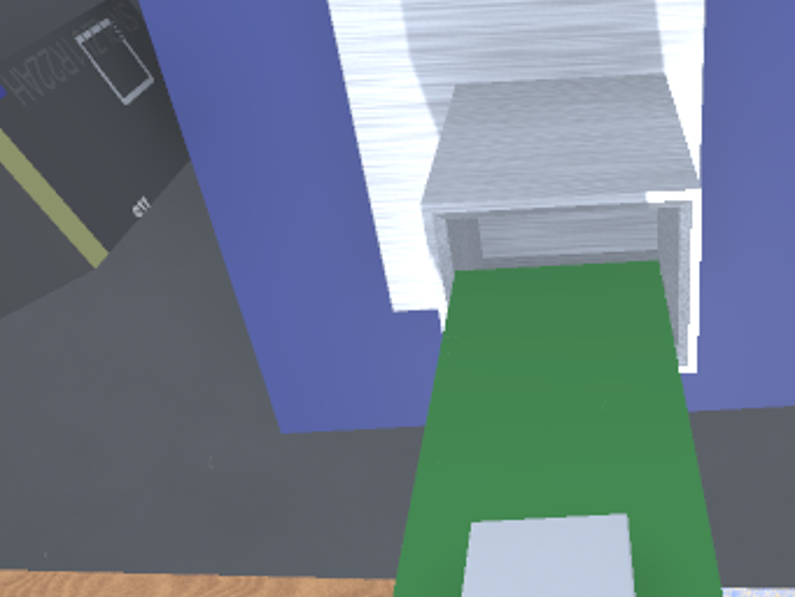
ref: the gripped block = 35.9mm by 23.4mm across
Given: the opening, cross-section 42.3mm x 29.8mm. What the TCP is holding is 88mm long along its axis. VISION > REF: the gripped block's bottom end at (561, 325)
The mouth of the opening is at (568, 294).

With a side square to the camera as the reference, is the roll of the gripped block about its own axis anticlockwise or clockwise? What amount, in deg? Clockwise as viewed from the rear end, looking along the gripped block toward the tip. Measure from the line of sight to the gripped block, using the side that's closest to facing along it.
4° anticlockwise

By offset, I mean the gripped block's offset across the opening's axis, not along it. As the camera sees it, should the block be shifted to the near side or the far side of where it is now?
the near side

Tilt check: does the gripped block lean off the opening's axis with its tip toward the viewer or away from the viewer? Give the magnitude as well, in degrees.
0°

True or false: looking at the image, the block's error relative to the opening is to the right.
False

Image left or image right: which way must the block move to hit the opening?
Image right
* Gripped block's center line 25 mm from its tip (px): (562, 399)
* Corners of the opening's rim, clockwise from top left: (444, 223), (681, 211), (678, 357), (467, 369)
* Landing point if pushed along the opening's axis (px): (561, 306)
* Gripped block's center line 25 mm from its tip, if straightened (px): (562, 399)
